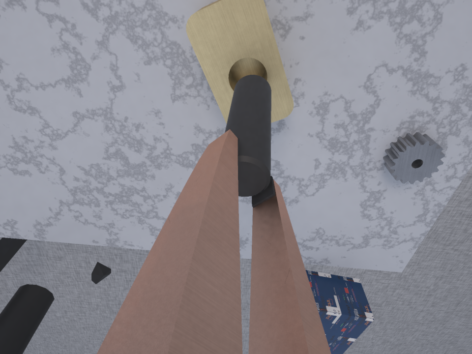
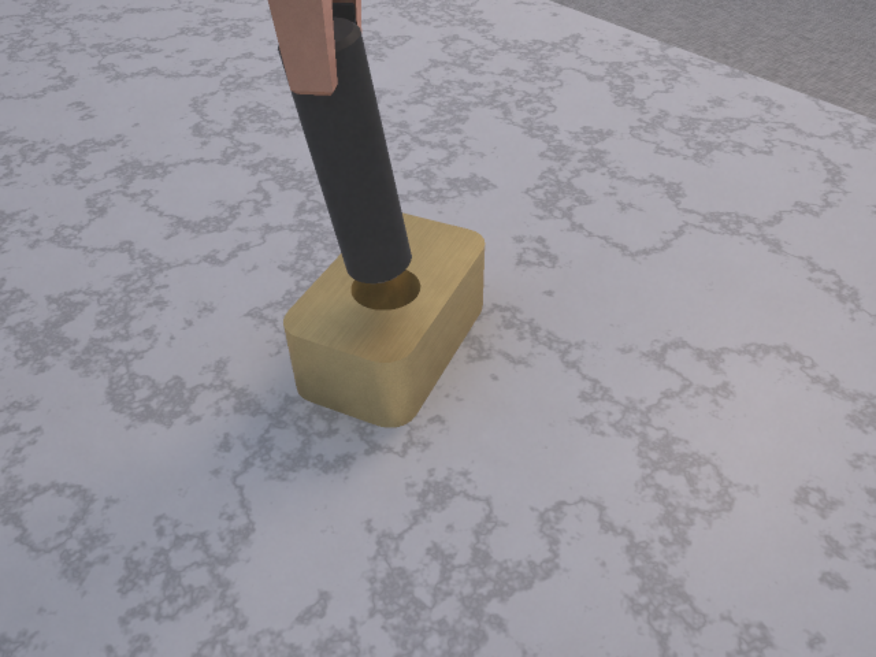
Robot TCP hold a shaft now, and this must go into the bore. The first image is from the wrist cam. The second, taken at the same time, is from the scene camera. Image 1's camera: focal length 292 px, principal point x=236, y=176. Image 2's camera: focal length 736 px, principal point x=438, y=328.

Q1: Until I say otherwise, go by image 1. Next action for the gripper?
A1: Swing the shaft's rear end 4.1° to the right and 7.2° nearer to the camera, pivoting on its tip. Move the shaft 3 mm to the left and 5 mm nearer to the camera. Then guide it straight in.
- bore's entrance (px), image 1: x=247, y=78
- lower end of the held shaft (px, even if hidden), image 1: x=252, y=91
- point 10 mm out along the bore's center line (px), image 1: x=247, y=81
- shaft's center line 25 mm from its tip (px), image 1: x=250, y=107
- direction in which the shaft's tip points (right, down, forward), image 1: [0.09, -0.67, 0.74]
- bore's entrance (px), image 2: x=385, y=287
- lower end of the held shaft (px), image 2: x=379, y=264
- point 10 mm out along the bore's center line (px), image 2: x=384, y=269
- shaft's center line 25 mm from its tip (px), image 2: x=366, y=216
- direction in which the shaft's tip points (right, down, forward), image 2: [0.15, 0.70, 0.70]
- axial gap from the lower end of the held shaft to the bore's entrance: 18 mm
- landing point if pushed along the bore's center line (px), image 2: x=382, y=296
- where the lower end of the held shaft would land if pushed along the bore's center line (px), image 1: x=252, y=84

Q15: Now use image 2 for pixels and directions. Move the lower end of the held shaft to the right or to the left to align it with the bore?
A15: right
